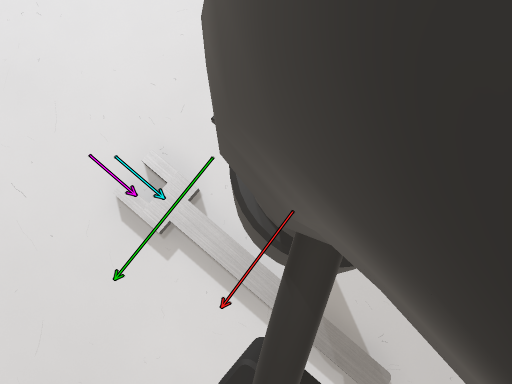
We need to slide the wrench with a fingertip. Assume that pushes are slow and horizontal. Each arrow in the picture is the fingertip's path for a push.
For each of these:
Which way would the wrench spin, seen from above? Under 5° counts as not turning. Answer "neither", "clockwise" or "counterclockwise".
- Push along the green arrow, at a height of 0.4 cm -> counterclockwise
